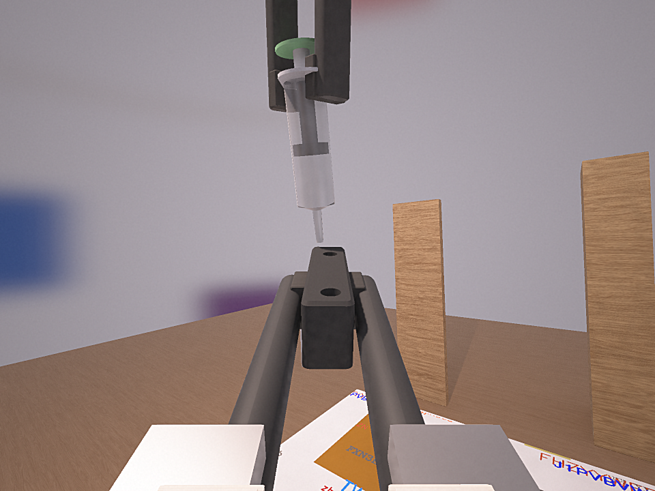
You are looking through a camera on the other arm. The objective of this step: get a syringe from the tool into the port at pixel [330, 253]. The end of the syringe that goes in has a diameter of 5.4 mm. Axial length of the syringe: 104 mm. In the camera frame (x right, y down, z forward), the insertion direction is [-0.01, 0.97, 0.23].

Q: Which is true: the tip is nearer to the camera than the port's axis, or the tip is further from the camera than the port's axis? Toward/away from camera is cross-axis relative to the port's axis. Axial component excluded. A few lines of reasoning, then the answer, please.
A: Tip at (319, 241), port at (330, 253)
Gap along the axis ≈ 1.8 mm
Pushed straight in, it lands at (319, 244)
Its miss has a component of 9.2 px further from the camera
Scale that way ≈ 0.46 px/mm
Offset = 9.2 / 0.46 = 20.0 mm
So: further
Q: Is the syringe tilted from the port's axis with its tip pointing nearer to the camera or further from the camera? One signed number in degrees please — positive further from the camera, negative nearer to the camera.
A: 1
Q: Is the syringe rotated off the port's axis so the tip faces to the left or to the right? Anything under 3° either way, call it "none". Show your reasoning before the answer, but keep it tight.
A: Tip at (319, 241)
50 mm back along its center line: (311, 155)
If it were straight, that would be at (320, 155)
The difference has a component of 8.5 px to the left
At about 1.79 px/mm, that's 8.5 / 1.79 = 4.7 mm
Its tail end leans asin(4.7 / 50) = 5° that way, so its tip points to the right
So: right
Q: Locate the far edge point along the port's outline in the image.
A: (330, 252)
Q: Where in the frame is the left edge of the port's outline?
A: (322, 253)
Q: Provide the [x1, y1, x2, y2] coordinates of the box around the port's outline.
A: [322, 252, 337, 255]
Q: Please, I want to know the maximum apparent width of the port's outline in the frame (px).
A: 14
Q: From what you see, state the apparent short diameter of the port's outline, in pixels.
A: 4
